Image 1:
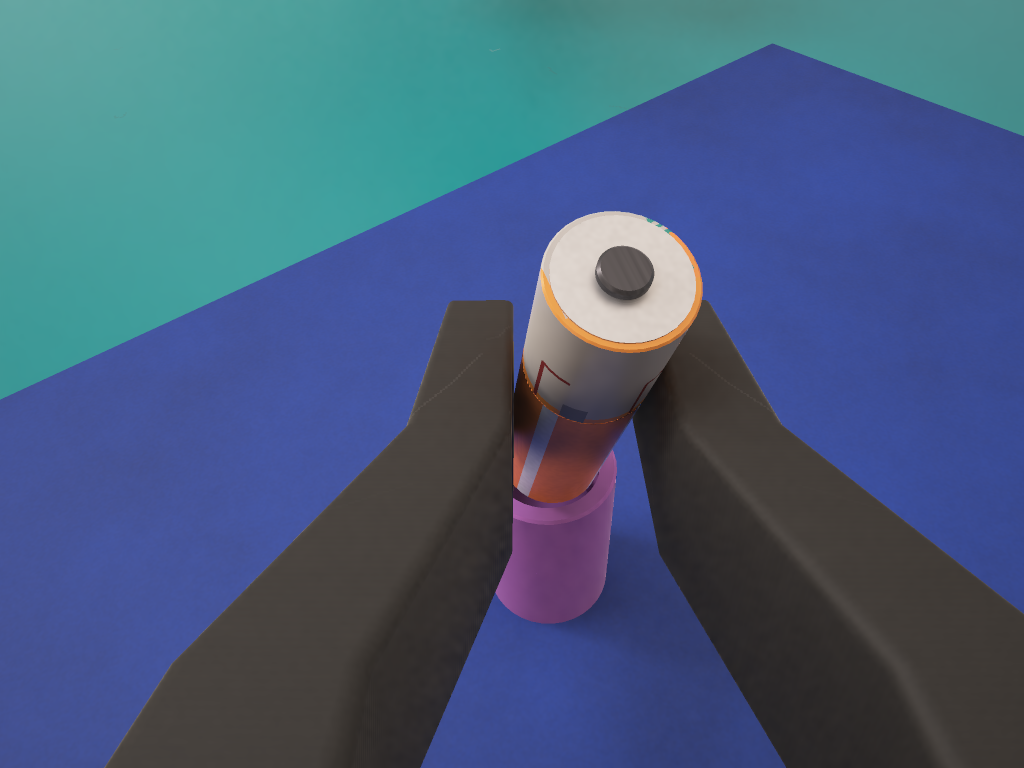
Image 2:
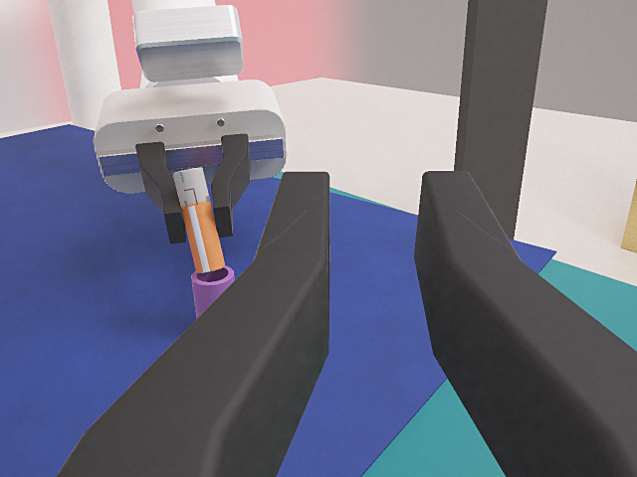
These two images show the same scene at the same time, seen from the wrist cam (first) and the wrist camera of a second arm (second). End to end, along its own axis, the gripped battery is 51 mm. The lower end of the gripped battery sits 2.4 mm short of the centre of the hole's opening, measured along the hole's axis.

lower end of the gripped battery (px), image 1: (550, 456)
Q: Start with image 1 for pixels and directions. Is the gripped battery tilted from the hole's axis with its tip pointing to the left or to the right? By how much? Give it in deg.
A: left, 7°
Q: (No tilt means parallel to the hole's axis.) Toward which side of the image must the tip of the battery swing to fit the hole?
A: Right
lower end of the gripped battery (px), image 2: (211, 269)
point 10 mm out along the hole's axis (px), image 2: (210, 256)
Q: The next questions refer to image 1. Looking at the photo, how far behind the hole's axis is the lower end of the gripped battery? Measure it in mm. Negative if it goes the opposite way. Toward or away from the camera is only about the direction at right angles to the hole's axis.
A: -0.5
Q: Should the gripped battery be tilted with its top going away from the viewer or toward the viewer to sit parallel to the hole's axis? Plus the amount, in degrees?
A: away, 19°
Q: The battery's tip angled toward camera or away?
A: away
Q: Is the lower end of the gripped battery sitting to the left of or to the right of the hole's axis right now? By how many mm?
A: right, 0.5 mm
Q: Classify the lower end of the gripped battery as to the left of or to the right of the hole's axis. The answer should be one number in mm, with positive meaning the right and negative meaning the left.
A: 0.5
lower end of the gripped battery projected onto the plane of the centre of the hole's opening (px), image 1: (550, 466)
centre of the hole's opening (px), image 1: (547, 463)
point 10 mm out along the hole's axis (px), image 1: (546, 420)
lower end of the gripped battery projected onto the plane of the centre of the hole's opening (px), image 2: (211, 273)
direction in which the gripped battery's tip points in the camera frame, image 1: [-0.08, 0.40, 0.91]
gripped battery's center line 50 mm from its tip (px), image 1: (623, 276)
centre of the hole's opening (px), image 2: (212, 274)
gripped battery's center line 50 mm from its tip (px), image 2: (187, 170)
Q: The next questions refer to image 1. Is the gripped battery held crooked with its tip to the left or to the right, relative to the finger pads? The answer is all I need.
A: left
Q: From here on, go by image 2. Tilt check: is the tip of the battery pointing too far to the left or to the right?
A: right
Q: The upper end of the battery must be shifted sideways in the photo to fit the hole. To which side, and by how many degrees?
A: Right, 6°
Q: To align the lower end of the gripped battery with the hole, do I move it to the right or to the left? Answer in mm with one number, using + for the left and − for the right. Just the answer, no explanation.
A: -0.5
